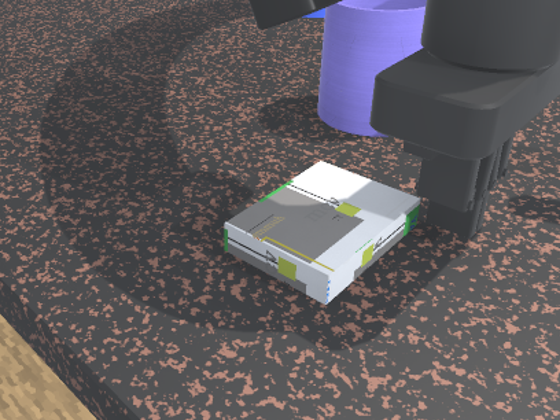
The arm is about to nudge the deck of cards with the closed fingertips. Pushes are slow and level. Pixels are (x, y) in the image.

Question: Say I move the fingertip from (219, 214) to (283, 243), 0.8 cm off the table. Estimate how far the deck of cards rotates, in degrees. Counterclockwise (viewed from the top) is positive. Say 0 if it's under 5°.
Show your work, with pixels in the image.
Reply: In the image, it goes mostly right.
The center of mass is at (323, 224).
The push's line passes below the center of mass.
Pushing right, below the center of mass, turns it counterclockwise.
Answer: 26
